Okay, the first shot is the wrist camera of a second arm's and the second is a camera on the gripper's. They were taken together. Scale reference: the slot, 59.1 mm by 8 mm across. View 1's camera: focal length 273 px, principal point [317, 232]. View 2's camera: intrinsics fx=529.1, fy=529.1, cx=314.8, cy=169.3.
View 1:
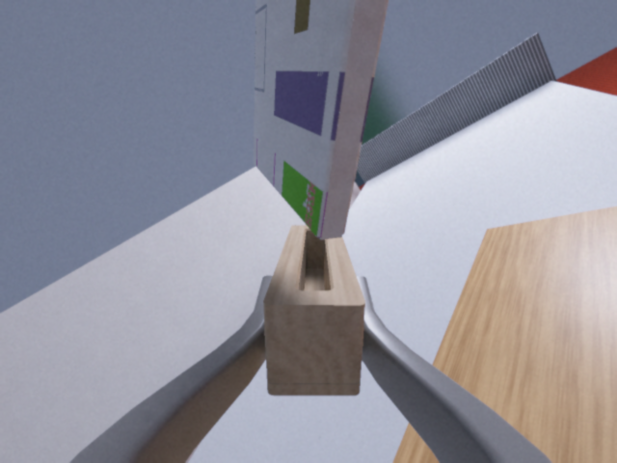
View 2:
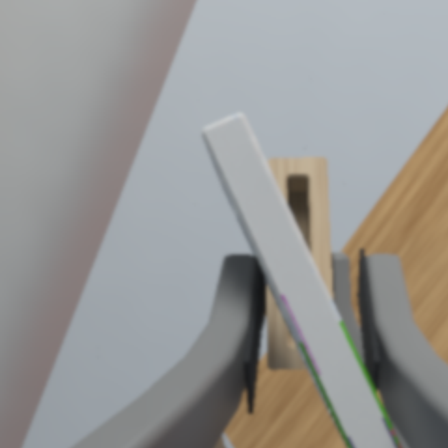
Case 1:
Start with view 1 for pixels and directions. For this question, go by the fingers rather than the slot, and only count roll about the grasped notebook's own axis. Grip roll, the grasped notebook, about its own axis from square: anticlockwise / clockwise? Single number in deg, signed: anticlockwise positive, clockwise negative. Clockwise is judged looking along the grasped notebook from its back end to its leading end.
26

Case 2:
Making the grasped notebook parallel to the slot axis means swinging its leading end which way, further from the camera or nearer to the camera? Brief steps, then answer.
If it were straight, the grasped notebook would be seen about 84° from end-on
It's seen about 71° from end-on
Its back end leans 84 - 71 = 13° nearer to the camera, so its leading end points further from the camera
=> nearer

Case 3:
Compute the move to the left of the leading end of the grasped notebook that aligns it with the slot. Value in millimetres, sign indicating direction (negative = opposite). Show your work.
Leading end at [287, 191], slot at [314, 249]
Gap along the axis ≈ 20.5 mm
Pushed straight in, it lands at [288, 256]
Its miss has a component of 26.5 px to the left
Scale that way ≈ 3.04 px/mm
Offset = 26.5 / 3.04 = 8.7 mm
=> -8.7

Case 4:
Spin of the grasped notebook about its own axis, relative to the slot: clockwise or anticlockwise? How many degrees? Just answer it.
anticlockwise, 25°

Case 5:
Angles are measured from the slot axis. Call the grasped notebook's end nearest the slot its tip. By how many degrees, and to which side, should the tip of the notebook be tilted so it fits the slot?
6° to the right

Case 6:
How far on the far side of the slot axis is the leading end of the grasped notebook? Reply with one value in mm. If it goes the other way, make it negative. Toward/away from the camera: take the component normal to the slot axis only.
-6.3

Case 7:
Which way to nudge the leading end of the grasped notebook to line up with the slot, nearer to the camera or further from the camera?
further
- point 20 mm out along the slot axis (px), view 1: [315, 190]
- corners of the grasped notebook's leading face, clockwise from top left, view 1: [254, 165], [270, 165], [342, 236], [318, 239]
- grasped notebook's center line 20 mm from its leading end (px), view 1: [292, 119]
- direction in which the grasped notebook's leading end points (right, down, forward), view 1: [-0.12, 0.88, 0.46]
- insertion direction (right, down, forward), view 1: [-0.01, 0.97, 0.26]
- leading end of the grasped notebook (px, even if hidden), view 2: [271, 266]
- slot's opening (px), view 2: [299, 256]
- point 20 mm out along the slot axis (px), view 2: [298, 244]
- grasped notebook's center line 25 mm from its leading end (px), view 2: [277, 271]
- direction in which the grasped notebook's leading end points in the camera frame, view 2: [-0.14, 0.12, 0.98]
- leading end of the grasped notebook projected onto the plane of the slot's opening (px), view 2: [275, 276]
